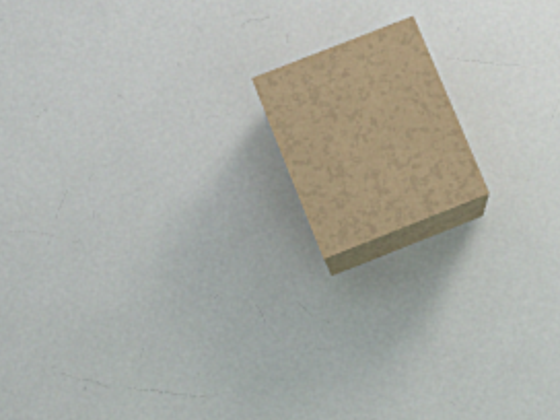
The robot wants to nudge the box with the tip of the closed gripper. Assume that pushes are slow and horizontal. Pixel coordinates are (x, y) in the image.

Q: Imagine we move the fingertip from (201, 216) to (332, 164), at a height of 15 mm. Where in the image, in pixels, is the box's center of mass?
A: (371, 149)

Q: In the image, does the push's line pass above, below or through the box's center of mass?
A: Through it

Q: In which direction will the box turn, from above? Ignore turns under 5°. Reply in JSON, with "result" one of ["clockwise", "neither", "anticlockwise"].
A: {"result": "neither"}
